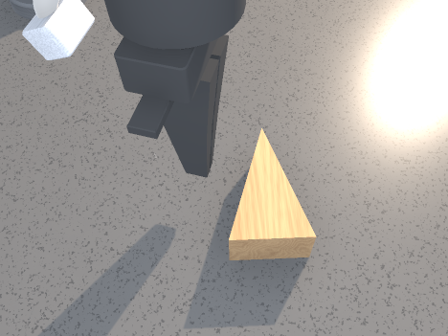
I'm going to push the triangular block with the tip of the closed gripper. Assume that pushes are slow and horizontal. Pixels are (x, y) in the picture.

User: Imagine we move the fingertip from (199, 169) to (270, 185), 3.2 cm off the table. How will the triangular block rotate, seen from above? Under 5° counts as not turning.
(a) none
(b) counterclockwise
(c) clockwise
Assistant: c
